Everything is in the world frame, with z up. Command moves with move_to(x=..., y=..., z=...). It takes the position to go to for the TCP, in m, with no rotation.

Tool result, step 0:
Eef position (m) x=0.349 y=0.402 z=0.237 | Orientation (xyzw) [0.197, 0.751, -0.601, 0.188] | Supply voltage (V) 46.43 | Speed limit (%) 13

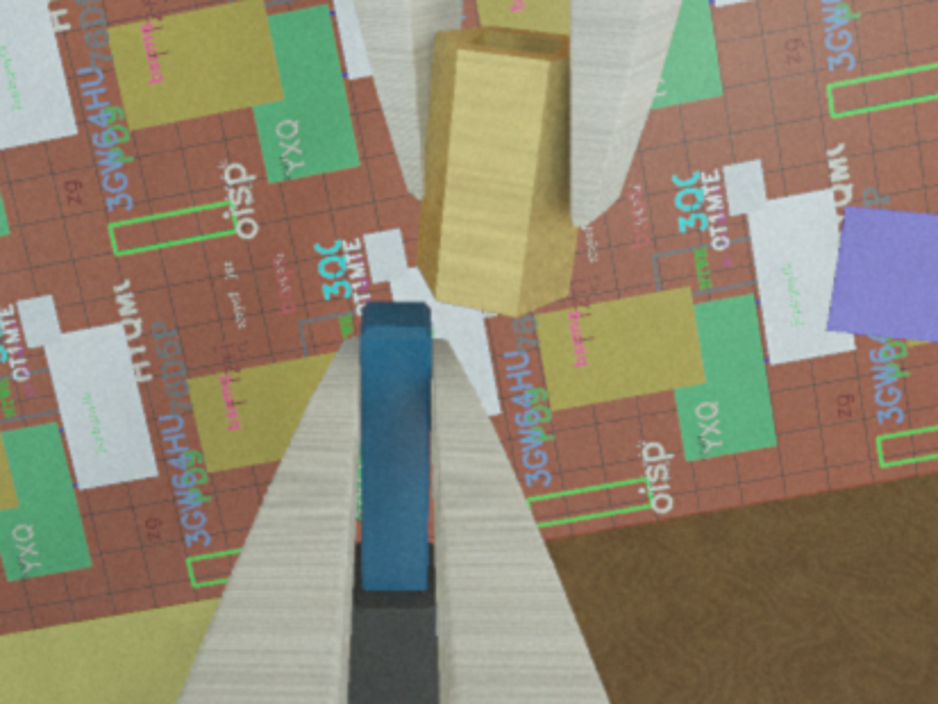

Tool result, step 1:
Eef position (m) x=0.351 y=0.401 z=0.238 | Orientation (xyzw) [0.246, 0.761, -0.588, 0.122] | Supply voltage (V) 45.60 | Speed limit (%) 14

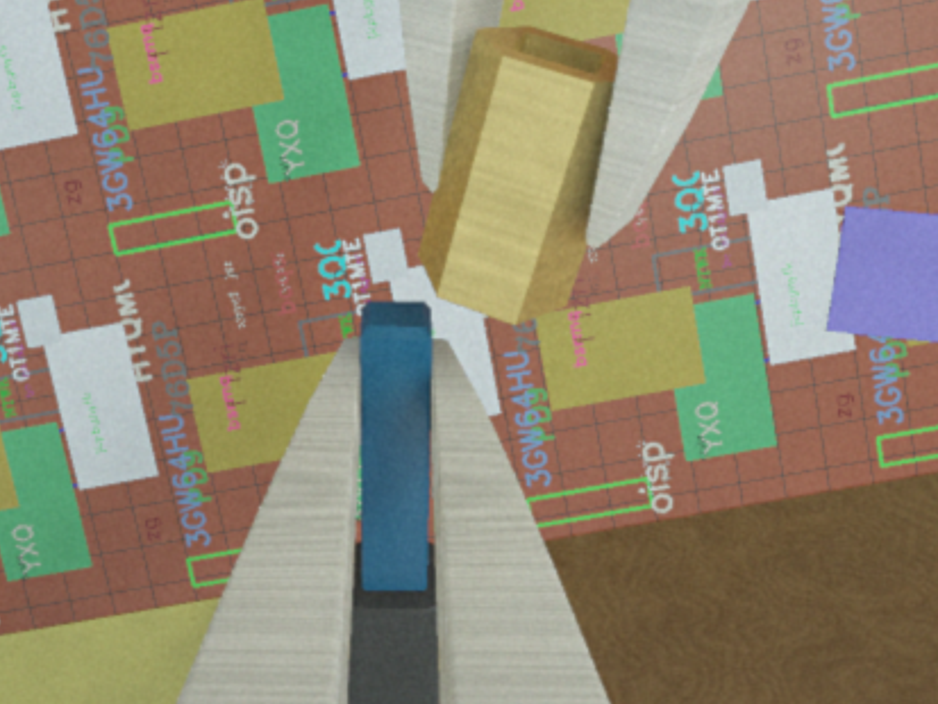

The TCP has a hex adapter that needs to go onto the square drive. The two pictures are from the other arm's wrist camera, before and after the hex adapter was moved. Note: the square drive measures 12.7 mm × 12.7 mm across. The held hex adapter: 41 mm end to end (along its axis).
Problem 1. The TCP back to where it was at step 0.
move_to(x=0.349, y=0.402, z=0.237)

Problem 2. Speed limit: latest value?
14%
